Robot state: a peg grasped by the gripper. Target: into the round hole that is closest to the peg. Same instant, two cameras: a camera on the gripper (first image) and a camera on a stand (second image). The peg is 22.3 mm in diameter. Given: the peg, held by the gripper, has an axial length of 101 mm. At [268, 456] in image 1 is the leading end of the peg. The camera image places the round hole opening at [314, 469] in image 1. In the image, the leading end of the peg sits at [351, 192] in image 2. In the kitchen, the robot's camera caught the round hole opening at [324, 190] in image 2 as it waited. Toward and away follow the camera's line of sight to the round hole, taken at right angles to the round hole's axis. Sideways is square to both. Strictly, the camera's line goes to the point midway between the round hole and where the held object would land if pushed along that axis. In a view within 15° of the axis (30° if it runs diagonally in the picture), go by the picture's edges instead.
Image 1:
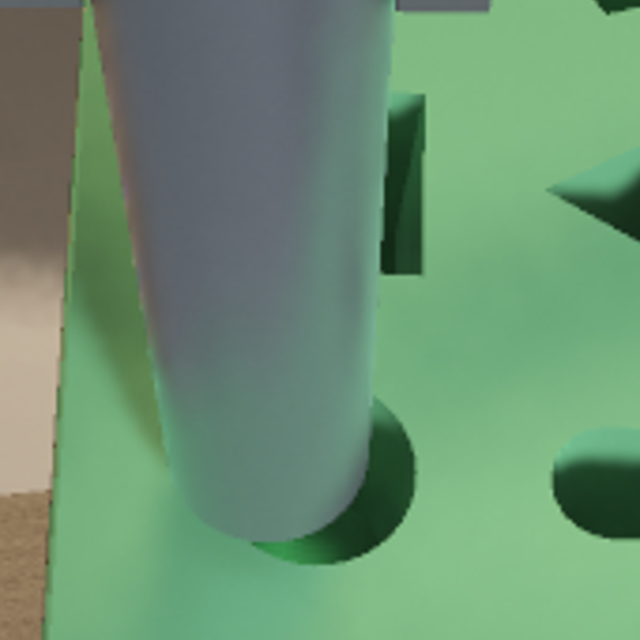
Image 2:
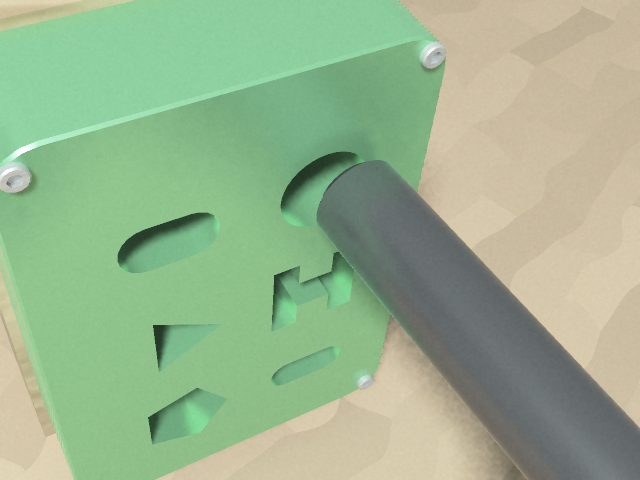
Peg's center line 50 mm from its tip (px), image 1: [255, 224]
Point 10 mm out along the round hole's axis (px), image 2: [345, 218]
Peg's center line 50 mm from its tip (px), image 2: [487, 346]
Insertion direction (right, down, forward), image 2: [-0.48, -0.69, 0.55]
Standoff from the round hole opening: 3.5 mm
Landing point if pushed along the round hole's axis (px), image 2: [344, 183]
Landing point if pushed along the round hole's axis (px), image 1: [266, 468]

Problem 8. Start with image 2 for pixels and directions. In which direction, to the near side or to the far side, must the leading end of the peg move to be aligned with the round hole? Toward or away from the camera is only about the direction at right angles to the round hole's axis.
Near side

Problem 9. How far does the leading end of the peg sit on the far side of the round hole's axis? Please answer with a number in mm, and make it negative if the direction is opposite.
2.5

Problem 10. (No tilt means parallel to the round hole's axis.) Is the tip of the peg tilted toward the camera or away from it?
toward

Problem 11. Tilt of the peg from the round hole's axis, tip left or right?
Left

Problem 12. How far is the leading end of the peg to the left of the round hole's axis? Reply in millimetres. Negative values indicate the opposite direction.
-4.8

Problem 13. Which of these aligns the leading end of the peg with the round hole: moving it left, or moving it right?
Left

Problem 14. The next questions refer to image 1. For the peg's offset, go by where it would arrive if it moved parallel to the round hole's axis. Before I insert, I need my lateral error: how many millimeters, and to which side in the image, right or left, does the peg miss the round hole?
5.3 mm, left

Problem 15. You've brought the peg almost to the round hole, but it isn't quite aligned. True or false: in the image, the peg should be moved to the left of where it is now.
False
